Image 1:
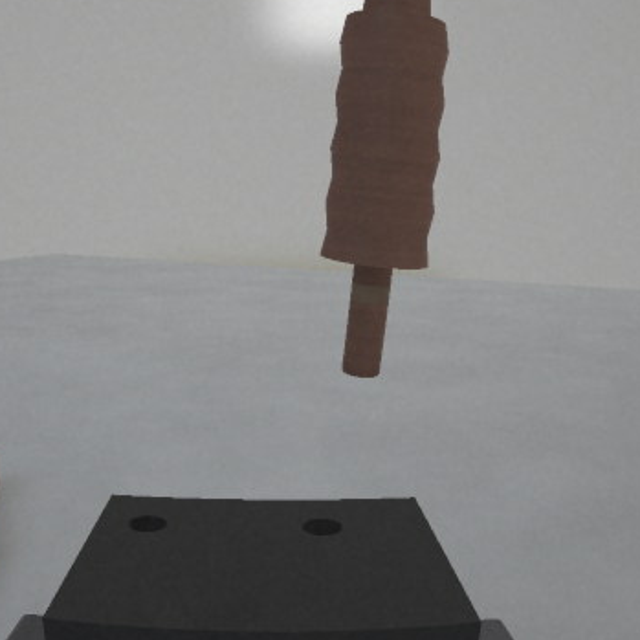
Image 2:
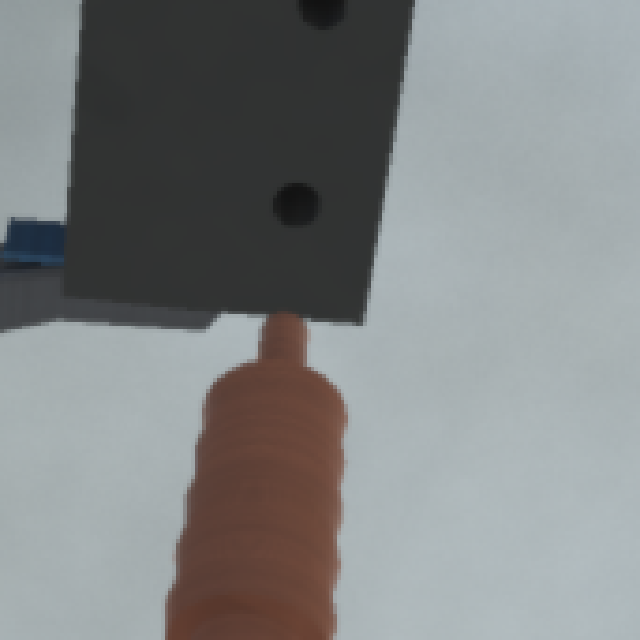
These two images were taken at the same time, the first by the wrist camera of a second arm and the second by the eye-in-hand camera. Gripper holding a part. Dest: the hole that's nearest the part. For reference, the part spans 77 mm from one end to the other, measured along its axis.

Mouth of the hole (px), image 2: (296, 205)
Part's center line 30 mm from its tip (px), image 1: (390, 90)
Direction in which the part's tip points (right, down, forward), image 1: [-0.09, 0.99, 0.14]
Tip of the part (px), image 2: (284, 331)
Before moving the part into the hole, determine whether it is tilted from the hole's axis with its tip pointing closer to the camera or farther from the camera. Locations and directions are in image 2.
Closer
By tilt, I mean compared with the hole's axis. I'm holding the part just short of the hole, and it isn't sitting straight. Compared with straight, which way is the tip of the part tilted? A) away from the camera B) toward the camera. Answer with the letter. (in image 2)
B
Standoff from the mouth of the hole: 18.8 mm
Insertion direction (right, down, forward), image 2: [0.03, -0.33, 0.94]
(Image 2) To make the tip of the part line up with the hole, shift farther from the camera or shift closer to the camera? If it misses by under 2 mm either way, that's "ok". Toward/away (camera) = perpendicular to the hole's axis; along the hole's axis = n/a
Closer
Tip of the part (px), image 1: (360, 372)
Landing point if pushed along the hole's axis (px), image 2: (278, 235)
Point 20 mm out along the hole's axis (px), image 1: (327, 359)
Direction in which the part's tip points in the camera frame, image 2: [0.12, -0.40, 0.91]
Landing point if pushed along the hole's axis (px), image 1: (353, 531)
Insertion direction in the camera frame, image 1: [-0.01, 1.00, 0.06]
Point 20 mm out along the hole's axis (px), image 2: (306, 304)
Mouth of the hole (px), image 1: (322, 526)
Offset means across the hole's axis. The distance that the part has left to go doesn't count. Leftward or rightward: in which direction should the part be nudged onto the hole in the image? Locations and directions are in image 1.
Leftward
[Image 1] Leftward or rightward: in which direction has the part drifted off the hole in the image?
Rightward
